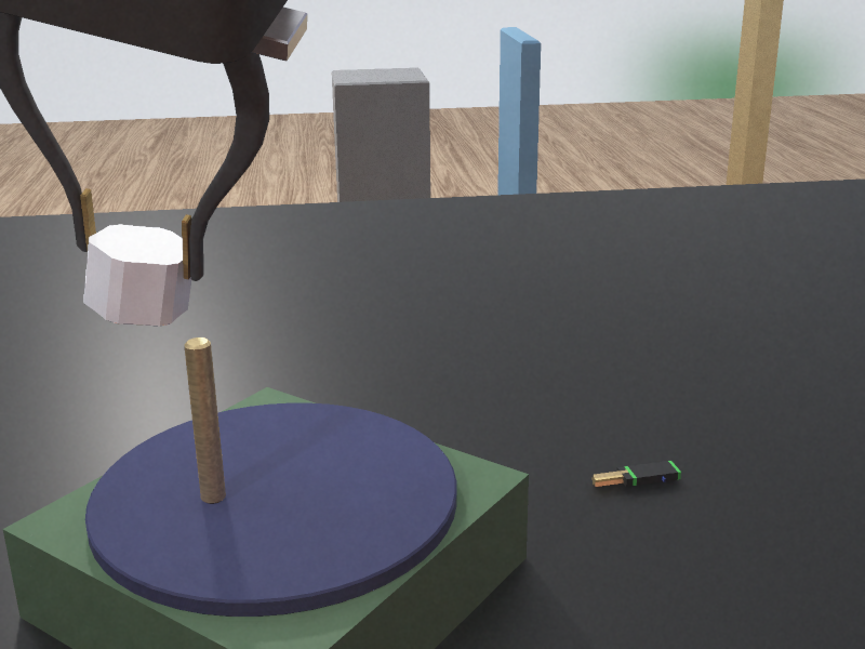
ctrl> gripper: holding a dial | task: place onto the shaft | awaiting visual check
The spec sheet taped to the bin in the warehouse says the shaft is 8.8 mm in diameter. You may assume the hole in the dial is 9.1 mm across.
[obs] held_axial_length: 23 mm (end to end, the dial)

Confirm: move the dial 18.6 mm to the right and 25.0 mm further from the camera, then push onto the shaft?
Not yet. That move goes the wrong way. Swing the dial's upper end 12° to the left and 5° further from the camera, pivoting on its bottom. Move the dial 18.6 mm to the right and 25.0 mm nearer to the camera. Then push it straight on.
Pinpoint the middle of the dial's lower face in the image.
x=136, y=304
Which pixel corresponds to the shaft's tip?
x=197, y=341
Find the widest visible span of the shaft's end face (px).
21 px
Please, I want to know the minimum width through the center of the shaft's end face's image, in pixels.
8 px
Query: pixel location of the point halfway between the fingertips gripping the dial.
x=140, y=263
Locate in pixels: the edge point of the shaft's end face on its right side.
x=207, y=340
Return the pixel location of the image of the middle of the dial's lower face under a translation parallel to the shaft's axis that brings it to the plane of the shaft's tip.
x=138, y=320
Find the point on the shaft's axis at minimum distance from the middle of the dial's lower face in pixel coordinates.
x=195, y=324
